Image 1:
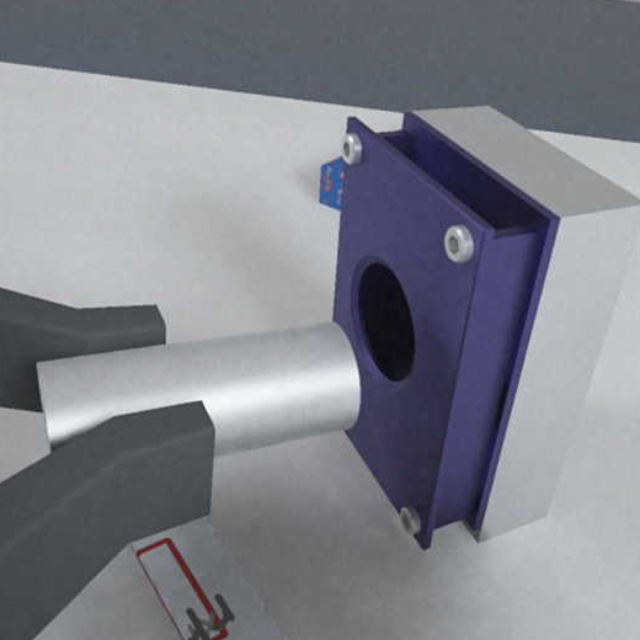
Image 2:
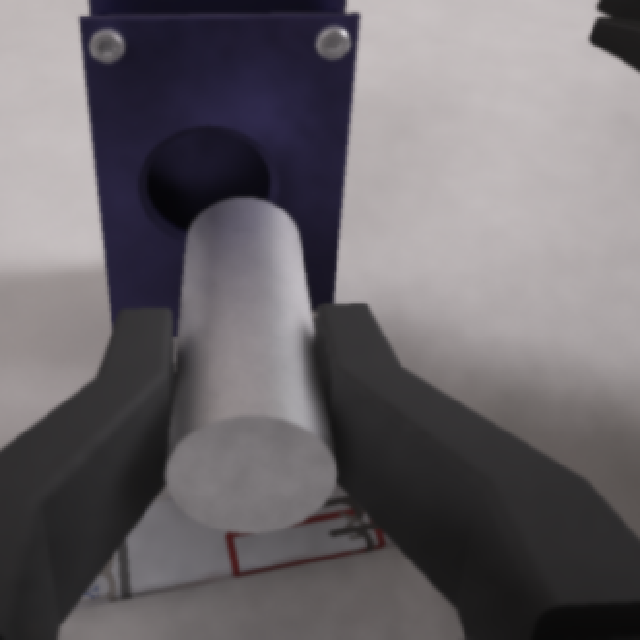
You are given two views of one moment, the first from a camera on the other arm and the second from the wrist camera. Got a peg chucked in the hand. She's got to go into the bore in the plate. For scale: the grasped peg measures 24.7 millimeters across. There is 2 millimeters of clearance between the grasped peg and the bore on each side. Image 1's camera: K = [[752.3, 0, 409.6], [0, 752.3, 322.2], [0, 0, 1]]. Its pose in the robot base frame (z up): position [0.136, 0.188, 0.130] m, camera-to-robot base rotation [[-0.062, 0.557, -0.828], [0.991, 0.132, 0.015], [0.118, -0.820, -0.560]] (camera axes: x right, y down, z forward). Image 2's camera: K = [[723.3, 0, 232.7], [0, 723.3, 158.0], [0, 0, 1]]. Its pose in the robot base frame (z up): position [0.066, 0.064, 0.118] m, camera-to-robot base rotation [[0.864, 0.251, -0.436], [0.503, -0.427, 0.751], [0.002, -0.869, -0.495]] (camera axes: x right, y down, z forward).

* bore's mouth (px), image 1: [380, 323]
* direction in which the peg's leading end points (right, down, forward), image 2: [-0.01, -0.46, 0.89]
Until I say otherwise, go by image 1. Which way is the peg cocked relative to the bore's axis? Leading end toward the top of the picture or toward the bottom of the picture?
down
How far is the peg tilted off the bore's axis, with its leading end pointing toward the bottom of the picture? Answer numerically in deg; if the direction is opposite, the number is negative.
+3
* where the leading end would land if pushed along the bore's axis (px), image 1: [391, 362]
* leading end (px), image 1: [336, 375]
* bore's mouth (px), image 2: [208, 188]
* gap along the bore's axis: 1.41 cm
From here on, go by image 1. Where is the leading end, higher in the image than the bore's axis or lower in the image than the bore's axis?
lower
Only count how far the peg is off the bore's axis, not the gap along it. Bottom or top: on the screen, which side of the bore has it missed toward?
bottom
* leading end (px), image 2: [243, 246]
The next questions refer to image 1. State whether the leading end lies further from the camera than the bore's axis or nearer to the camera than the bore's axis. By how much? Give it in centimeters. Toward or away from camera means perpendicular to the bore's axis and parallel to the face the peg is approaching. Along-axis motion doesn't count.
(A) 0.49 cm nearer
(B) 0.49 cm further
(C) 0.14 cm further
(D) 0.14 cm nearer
D
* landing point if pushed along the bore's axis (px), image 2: [239, 210]
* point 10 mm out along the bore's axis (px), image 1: [341, 331]
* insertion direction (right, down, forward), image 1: [0.87, -0.19, 0.46]
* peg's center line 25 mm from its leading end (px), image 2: [245, 321]
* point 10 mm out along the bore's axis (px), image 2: [209, 213]
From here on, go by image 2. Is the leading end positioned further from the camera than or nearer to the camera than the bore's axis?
further
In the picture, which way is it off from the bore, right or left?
right
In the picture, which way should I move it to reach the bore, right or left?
left
